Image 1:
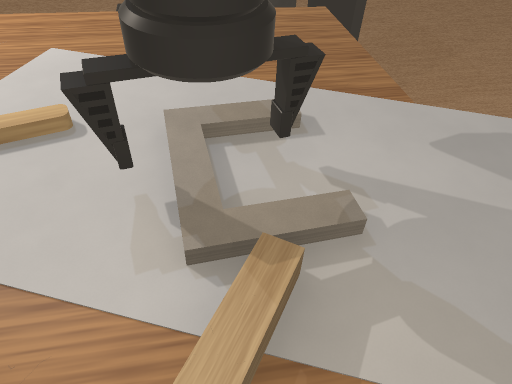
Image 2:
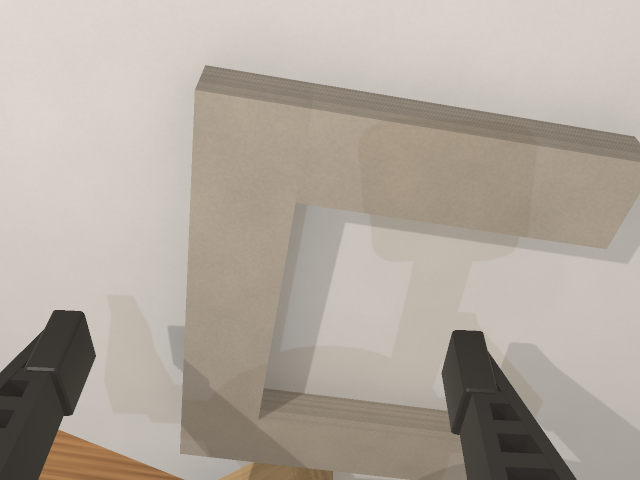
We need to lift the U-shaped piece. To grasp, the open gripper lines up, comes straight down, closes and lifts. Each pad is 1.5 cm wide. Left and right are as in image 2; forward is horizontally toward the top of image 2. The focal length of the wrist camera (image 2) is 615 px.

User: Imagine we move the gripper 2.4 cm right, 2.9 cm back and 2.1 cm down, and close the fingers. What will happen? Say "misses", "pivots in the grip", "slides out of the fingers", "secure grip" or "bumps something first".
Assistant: bumps something first
